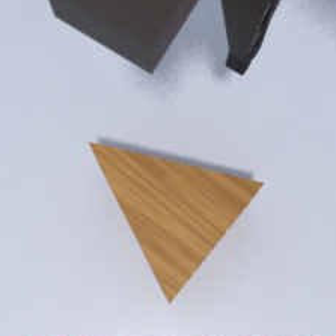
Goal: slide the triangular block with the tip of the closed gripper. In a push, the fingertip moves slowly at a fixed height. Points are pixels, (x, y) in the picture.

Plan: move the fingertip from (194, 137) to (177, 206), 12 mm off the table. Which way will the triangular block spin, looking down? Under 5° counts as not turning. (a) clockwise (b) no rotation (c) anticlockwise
b
